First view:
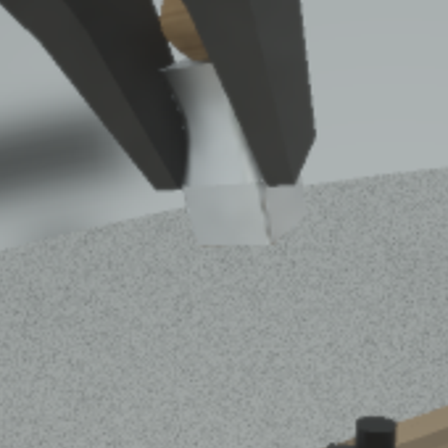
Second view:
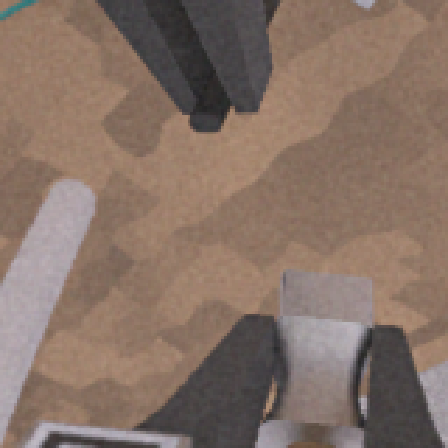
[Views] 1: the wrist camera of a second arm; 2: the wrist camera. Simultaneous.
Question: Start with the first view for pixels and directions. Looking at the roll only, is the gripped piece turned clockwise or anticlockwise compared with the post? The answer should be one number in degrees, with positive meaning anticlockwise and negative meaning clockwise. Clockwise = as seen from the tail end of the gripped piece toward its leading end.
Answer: -18

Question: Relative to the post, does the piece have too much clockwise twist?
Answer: Yes.

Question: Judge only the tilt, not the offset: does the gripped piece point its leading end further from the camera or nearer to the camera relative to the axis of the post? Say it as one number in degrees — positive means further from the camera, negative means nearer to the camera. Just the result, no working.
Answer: 5

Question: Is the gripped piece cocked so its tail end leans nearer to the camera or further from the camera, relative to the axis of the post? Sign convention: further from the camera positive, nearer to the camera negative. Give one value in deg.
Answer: -5

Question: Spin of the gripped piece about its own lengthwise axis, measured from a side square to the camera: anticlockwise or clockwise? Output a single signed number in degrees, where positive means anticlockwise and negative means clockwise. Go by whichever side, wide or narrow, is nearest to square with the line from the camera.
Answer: -34

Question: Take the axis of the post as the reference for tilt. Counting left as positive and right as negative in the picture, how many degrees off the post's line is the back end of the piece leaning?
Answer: 11°

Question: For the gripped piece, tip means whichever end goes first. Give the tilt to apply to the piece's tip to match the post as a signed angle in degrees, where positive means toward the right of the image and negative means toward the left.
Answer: -11°

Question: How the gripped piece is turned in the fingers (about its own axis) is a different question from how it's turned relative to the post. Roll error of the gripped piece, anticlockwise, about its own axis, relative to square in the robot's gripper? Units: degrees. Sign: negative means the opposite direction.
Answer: -5

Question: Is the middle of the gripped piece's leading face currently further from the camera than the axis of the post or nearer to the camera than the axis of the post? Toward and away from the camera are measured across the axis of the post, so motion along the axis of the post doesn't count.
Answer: Further

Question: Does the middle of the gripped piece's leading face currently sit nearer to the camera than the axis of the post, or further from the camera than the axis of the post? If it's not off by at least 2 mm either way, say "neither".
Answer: Further
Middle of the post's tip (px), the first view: x=376, y=424
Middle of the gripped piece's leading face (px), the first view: x=252, y=229
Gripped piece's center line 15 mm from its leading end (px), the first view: x=235, y=150
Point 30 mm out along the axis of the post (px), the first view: x=388, y=250
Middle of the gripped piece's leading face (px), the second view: x=324, y=300
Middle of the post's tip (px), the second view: x=205, y=123
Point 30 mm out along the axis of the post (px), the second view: x=151, y=241
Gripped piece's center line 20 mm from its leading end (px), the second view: x=317, y=389
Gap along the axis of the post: 2.59 cm
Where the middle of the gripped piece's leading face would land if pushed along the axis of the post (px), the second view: x=351, y=197
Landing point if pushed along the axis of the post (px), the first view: x=254, y=359
